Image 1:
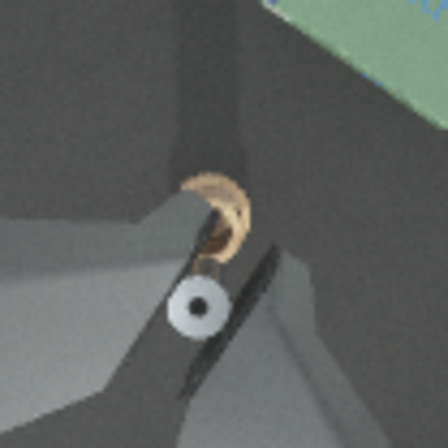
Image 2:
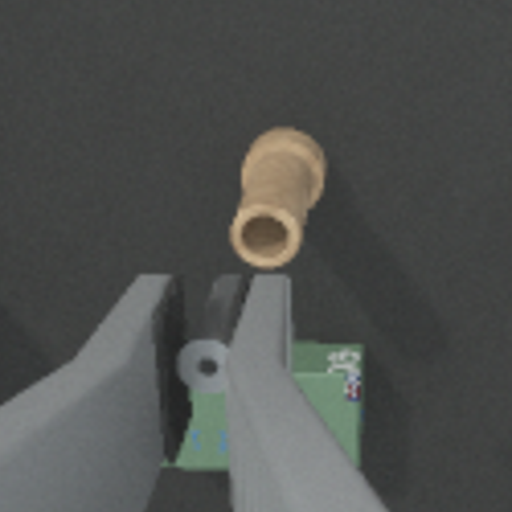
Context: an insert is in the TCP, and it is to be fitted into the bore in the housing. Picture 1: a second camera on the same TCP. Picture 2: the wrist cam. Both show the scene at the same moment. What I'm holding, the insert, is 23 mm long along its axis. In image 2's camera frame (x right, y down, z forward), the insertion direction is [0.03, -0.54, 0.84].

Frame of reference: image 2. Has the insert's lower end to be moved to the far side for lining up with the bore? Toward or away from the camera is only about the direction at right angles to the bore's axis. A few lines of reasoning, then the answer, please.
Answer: Leading end at (232, 292), bore at (265, 237)
Gap along the axis ≈ 26.8 mm
Pushed straight in, it lands at (255, 219)
Its miss has a component of 14.3 px to the near side
Scale that way ≈ 5.03 px/mm
Offset = 14.3 / 5.03 = 2.8 mm
=> Yes
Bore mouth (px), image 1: (208, 231)
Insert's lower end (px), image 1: (204, 275)
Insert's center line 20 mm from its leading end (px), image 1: (199, 302)
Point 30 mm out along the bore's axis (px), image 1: (207, 254)
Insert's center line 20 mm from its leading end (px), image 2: (211, 355)
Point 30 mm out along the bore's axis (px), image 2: (241, 322)
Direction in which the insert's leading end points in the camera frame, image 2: [0.03, -0.50, 0.87]
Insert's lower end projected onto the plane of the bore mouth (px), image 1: (205, 252)
